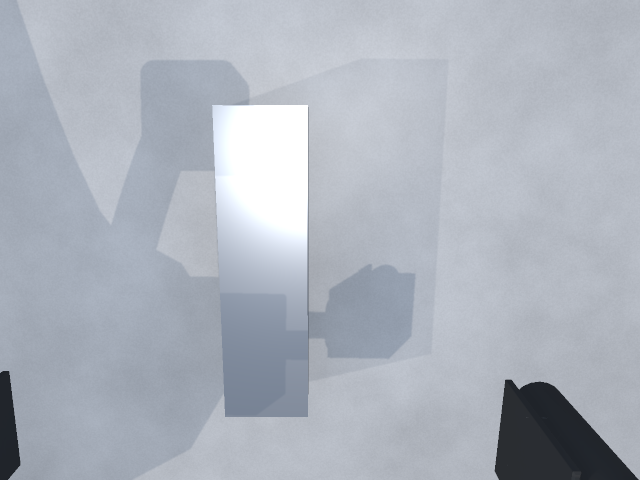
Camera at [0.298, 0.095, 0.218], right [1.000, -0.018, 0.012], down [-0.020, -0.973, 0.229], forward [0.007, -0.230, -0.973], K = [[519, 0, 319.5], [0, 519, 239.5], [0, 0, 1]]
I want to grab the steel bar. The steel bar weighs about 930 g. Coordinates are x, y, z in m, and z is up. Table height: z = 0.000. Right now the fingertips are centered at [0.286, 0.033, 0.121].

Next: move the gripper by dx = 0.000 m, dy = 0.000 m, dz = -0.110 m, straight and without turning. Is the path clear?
Yes.
